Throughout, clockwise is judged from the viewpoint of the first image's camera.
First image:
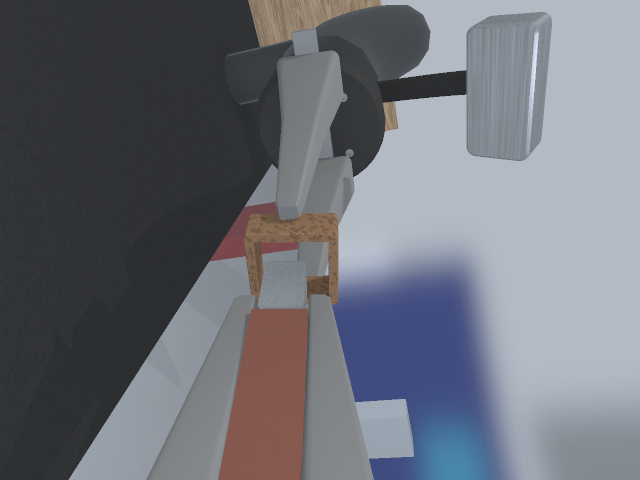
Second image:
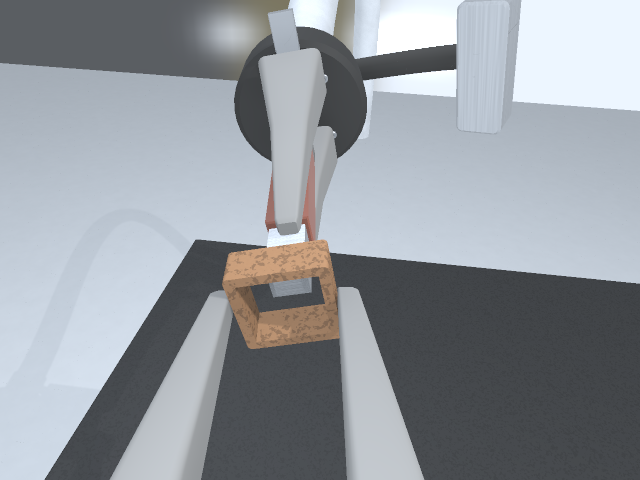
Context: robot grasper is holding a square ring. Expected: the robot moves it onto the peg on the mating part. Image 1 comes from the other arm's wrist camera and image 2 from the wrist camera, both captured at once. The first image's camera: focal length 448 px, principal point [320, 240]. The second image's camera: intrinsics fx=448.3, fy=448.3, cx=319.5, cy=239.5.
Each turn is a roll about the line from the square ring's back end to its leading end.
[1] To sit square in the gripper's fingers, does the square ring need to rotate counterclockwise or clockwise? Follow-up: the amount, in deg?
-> 7.5 degrees counterclockwise
